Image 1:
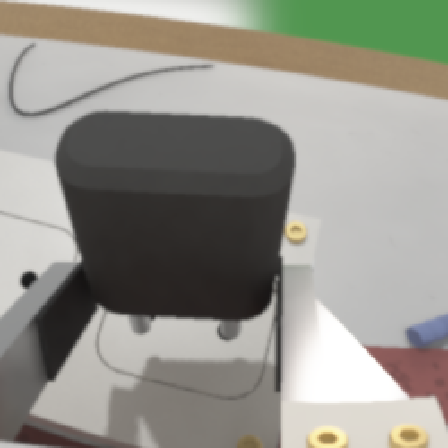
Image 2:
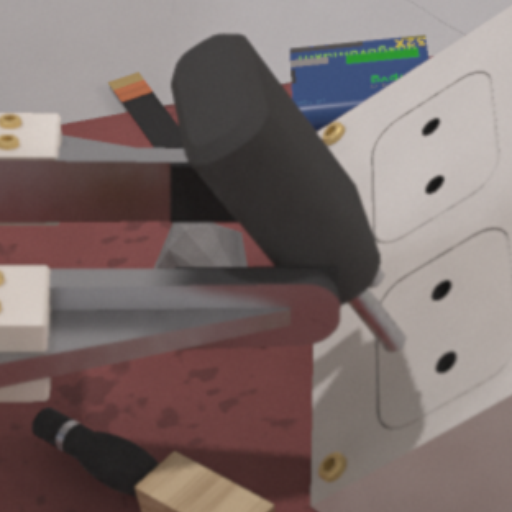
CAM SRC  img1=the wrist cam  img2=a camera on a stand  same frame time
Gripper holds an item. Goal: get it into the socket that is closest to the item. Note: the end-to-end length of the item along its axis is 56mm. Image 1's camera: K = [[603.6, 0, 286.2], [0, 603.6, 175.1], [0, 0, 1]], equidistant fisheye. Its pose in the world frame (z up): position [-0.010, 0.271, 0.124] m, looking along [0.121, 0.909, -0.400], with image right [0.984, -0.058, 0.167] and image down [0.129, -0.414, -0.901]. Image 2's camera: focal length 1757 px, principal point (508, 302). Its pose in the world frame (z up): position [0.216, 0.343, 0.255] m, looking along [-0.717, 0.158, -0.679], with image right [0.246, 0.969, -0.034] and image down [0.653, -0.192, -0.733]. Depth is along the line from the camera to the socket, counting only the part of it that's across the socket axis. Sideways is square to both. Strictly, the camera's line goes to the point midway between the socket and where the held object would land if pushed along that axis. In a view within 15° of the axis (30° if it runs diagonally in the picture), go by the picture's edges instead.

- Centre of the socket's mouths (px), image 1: (187, 321)
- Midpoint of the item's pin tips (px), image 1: (185, 329)
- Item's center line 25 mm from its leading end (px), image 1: (180, 265)
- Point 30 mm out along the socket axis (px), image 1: (175, 270)
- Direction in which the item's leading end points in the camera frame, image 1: [-0.10, 0.66, 0.75]
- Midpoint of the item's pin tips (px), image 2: (385, 312)
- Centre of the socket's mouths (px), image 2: (443, 325)
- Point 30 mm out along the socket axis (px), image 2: (337, 227)
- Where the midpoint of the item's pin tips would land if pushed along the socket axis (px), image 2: (422, 345)
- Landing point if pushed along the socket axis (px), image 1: (189, 343)
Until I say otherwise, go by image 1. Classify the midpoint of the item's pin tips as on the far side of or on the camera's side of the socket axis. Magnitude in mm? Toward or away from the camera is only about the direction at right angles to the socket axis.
5.2 mm to the camera's side
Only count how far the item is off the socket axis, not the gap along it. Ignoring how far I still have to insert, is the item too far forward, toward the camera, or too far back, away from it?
It's too far forward.
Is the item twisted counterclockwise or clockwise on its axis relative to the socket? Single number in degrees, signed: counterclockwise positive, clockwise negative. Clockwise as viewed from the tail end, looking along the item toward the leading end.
12
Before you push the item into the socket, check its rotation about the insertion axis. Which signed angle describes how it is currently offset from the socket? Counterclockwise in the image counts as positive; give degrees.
+12°
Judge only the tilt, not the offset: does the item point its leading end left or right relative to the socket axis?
Left
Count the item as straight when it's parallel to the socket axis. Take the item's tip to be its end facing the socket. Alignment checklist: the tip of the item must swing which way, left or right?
right
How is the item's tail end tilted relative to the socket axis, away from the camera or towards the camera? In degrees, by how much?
8° away
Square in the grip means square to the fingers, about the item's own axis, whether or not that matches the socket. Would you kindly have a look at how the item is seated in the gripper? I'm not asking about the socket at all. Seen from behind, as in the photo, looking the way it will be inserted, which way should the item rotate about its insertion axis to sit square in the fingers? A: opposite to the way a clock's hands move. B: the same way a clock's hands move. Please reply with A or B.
B
